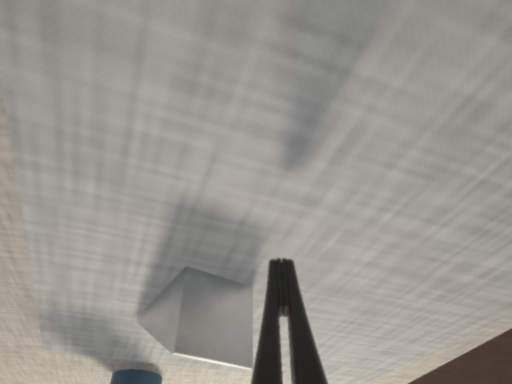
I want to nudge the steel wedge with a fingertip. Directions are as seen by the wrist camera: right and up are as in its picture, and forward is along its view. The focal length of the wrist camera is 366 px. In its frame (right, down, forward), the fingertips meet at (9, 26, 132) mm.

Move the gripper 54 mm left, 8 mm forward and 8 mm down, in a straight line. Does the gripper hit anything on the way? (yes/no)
no
